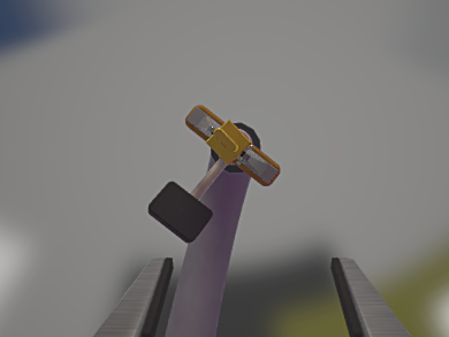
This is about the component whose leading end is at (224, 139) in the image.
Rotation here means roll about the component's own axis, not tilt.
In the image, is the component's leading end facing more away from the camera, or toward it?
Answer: Toward

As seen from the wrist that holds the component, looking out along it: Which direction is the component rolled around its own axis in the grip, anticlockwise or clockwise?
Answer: Anticlockwise
